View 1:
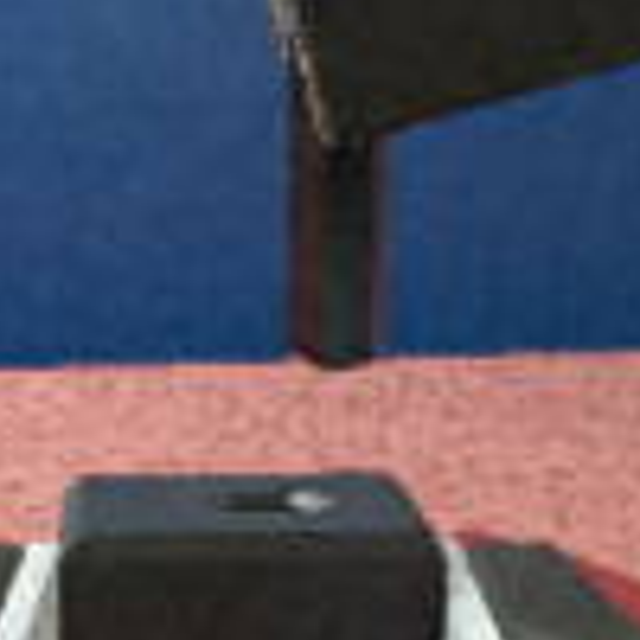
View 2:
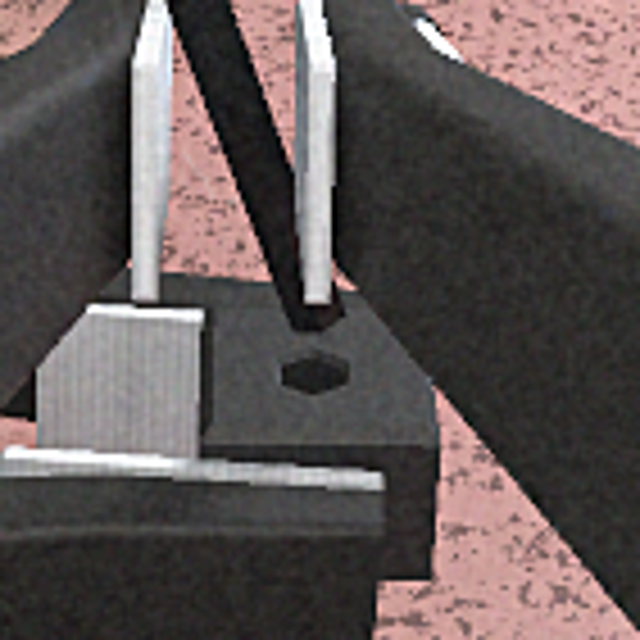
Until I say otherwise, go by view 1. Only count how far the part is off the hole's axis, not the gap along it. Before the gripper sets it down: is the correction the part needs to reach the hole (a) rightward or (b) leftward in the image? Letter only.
b

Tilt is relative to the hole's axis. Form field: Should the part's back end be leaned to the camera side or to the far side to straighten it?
The back end should be leaned 19.3° to the far side.

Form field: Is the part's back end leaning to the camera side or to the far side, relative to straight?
The back end leans 19.3° to the camera side.

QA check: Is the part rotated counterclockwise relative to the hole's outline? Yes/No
Yes

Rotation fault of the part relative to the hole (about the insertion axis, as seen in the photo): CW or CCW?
CCW
